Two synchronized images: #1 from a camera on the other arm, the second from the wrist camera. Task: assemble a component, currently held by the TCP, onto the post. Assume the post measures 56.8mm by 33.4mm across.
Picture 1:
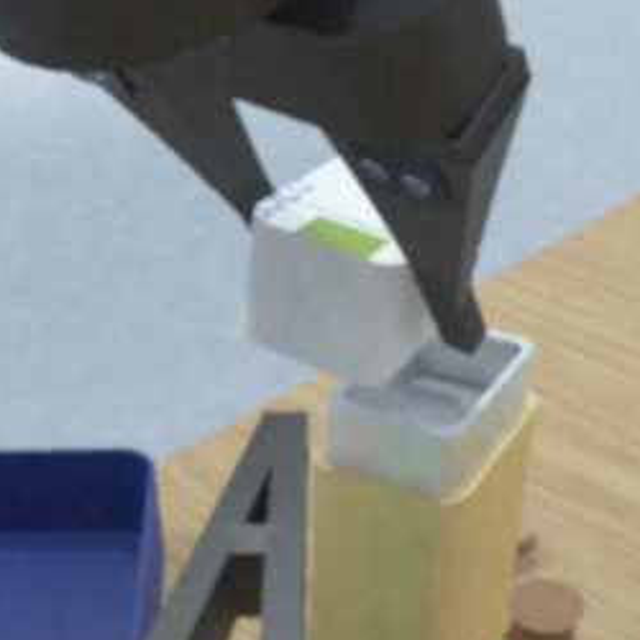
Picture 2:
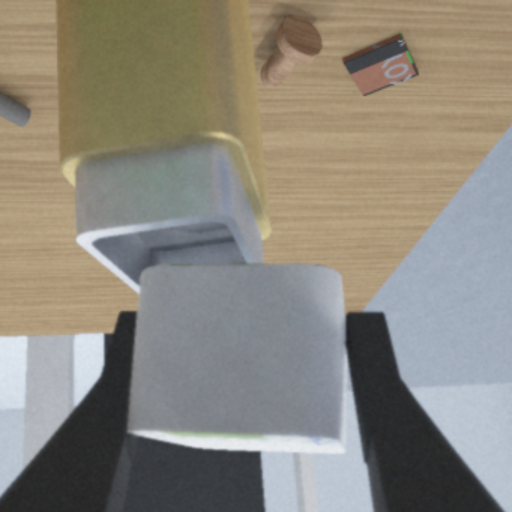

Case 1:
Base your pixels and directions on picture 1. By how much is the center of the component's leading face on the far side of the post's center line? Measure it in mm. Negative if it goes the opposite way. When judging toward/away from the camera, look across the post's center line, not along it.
0.5
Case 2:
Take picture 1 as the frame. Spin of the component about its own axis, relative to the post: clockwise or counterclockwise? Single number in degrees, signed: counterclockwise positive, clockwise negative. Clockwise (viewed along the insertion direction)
0.7
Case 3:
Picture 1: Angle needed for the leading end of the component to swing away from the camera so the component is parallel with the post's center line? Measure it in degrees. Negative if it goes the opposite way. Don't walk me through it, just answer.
-3.8
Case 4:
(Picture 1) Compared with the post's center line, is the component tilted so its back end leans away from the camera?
no
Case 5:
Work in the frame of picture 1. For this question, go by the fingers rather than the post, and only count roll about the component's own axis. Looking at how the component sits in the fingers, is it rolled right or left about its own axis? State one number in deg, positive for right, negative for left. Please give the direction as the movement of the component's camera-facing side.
8.7
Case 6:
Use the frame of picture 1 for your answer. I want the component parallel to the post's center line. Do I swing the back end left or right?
left
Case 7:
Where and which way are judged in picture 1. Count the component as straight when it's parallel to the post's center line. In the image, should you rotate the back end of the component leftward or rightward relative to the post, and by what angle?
Leftward, 6.6°
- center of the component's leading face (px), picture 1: [361, 310]
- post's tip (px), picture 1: [436, 370]
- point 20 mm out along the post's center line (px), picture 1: [442, 295]
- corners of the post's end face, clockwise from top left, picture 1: [321, 401], [421, 312], [538, 341], [455, 440]
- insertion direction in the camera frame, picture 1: [-0.04, 0.92, 0.40]
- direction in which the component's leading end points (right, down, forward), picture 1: [-0.16, 0.88, 0.46]
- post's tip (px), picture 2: [184, 267]
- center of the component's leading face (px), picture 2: [259, 308]
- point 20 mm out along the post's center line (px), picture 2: [190, 348]
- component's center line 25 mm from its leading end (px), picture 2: [254, 422]
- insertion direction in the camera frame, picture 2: [-0.09, -0.97, 0.23]
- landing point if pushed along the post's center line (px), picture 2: [253, 247]
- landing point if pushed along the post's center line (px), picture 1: [358, 363]
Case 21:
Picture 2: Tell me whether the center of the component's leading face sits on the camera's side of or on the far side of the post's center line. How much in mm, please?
camera's side, 10.2 mm
